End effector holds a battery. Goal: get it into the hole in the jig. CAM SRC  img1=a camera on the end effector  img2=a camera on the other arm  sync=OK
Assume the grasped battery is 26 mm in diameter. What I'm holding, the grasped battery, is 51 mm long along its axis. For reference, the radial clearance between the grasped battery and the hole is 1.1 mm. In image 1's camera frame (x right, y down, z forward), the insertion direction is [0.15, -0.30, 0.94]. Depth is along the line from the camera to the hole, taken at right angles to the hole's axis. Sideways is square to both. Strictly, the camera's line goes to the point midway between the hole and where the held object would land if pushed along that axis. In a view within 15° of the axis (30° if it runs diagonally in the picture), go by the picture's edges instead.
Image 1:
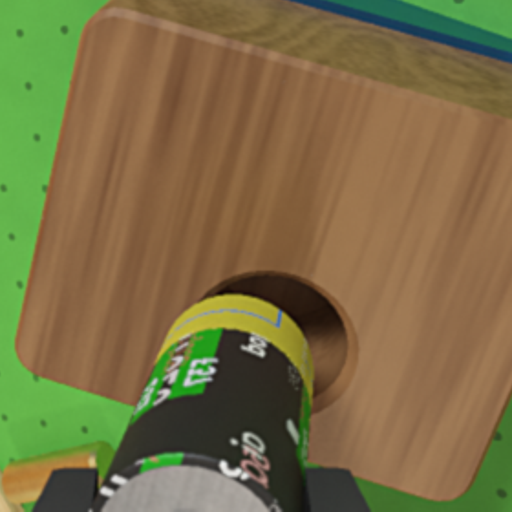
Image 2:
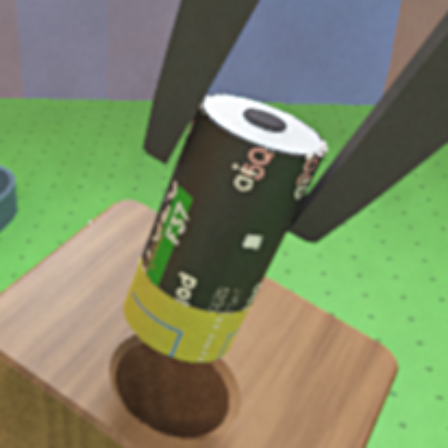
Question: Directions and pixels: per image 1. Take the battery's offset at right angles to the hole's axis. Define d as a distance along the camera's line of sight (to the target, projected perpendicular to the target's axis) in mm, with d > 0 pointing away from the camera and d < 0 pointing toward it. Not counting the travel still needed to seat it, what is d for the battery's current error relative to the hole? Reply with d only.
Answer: -4
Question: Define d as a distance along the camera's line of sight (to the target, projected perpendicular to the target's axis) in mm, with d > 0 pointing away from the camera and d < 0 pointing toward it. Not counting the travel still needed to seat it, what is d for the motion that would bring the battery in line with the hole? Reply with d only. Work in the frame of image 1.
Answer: 4
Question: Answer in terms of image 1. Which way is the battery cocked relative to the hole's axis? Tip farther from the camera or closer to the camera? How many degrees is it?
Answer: Farther, 9.1°
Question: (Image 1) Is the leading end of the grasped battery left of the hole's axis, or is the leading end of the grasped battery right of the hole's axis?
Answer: Left
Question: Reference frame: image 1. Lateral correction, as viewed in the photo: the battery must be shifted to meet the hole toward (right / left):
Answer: Right
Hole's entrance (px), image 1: (271, 347)
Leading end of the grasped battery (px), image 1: (236, 367)
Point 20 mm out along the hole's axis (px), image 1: (261, 418)
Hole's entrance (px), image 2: (175, 381)
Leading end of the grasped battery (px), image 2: (176, 323)
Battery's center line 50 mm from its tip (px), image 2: (263, 123)
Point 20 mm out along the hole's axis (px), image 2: (202, 323)
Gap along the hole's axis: 13 mm
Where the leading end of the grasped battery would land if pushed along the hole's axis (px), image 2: (160, 360)
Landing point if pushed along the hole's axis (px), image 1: (245, 324)
